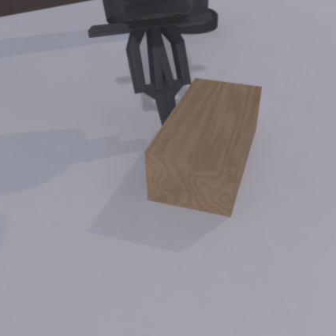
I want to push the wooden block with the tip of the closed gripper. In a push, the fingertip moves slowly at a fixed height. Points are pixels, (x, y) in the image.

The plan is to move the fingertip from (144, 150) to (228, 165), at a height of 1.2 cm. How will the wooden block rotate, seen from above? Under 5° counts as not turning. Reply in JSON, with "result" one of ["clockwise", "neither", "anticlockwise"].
{"result": "anticlockwise"}
